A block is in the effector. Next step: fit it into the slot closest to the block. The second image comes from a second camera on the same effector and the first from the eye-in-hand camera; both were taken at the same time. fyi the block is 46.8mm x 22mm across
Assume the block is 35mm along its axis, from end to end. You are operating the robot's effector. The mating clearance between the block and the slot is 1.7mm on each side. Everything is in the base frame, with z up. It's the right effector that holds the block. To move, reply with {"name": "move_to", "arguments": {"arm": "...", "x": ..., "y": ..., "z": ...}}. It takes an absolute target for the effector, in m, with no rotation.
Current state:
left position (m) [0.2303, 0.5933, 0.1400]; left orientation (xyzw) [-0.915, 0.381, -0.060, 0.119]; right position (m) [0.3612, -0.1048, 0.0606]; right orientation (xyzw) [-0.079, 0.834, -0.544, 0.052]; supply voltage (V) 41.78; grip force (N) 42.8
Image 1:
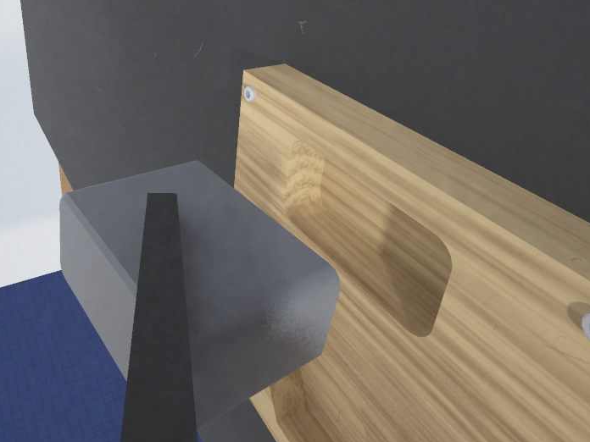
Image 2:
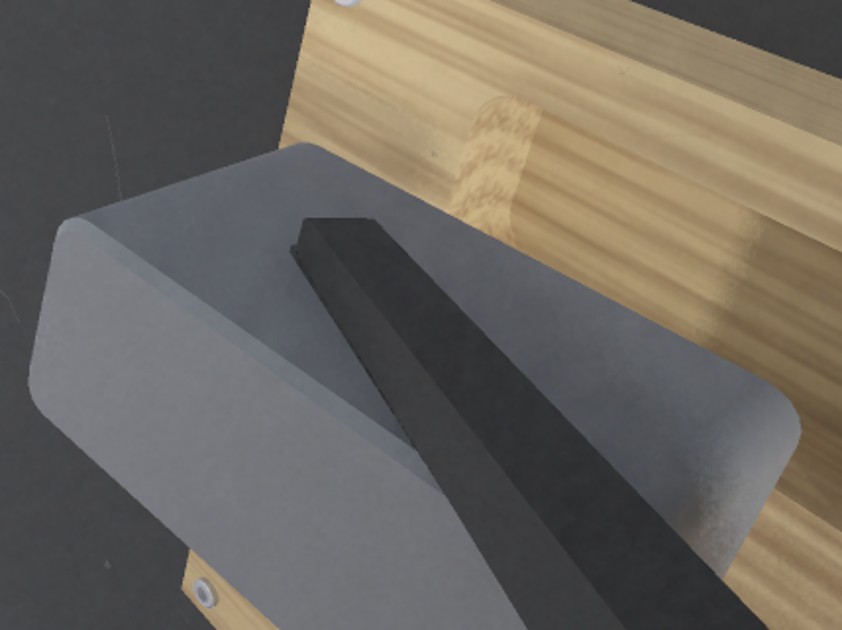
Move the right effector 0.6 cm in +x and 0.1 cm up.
{"name": "move_to", "arguments": {"arm": "right", "x": 0.3672, "y": -0.1048, "z": 0.0616}}
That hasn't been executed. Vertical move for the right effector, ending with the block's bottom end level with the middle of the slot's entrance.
{"name": "move_to", "arguments": {"arm": "right", "x": 0.3612, "y": -0.1048, "z": 0.0347}}
